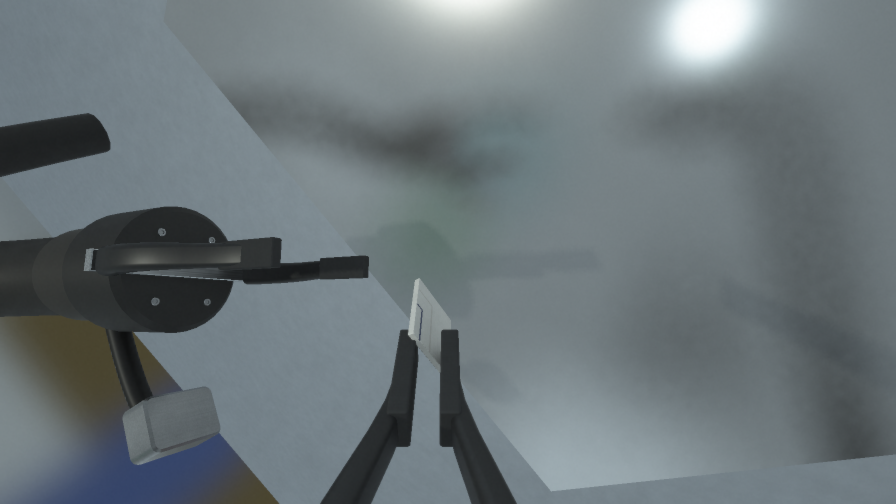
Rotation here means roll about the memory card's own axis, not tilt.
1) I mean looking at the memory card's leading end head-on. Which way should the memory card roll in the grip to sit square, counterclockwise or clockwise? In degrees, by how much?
counterclockwise, 31 degrees
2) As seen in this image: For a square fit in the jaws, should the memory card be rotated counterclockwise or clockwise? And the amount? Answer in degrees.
clockwise, 31 degrees
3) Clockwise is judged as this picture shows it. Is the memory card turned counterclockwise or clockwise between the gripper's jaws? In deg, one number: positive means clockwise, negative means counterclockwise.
-31
